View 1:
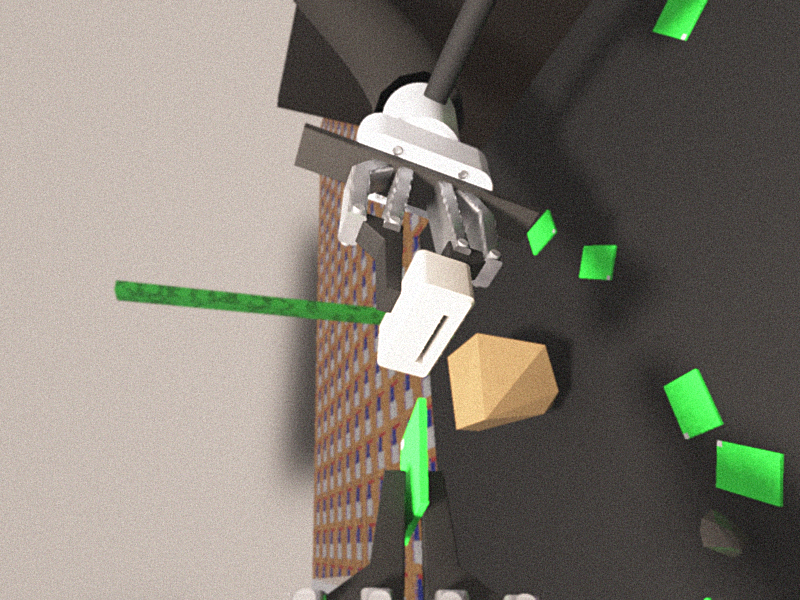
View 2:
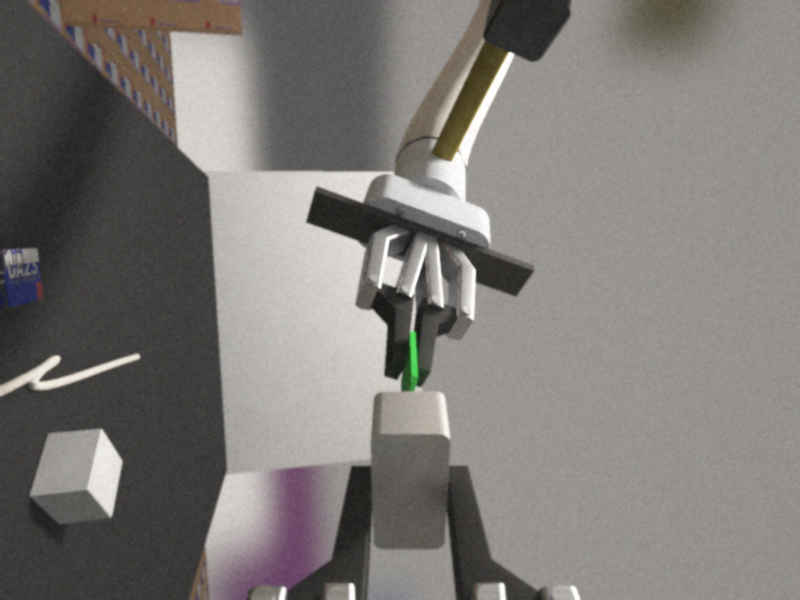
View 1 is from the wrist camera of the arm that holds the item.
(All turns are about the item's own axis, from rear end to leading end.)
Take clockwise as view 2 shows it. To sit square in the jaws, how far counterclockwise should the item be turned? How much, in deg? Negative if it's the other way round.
-12
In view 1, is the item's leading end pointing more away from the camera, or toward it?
Away
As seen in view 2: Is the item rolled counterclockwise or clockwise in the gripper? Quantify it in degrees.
12 degrees counterclockwise
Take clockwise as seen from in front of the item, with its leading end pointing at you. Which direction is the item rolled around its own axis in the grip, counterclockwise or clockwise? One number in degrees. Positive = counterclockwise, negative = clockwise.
12
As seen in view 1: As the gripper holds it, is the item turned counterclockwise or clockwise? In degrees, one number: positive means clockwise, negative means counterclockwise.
12
